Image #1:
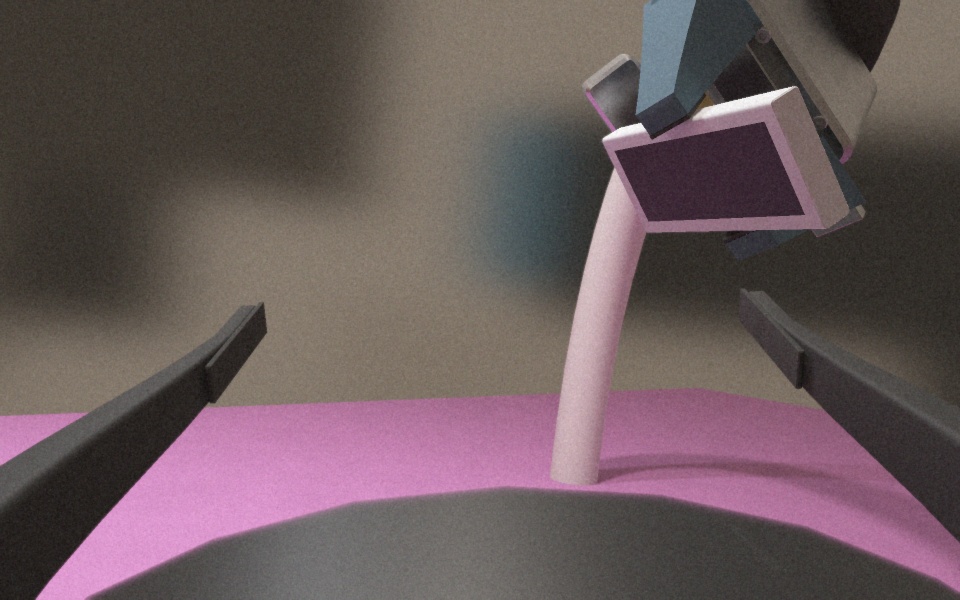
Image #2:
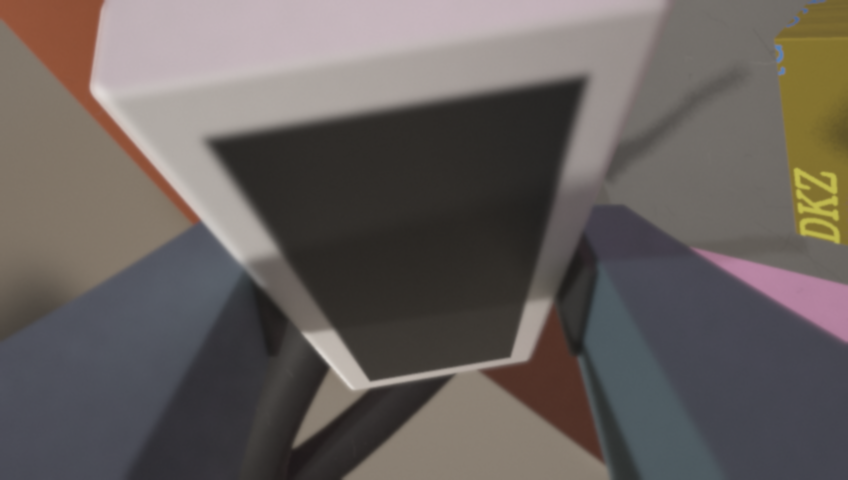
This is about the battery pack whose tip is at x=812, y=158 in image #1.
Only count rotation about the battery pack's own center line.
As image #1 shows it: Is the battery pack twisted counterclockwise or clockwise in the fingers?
Clockwise
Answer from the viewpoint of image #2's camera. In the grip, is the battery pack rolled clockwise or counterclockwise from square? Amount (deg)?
Counterclockwise, 9°
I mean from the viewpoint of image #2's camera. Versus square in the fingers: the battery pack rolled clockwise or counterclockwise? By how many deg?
Counterclockwise, 9°
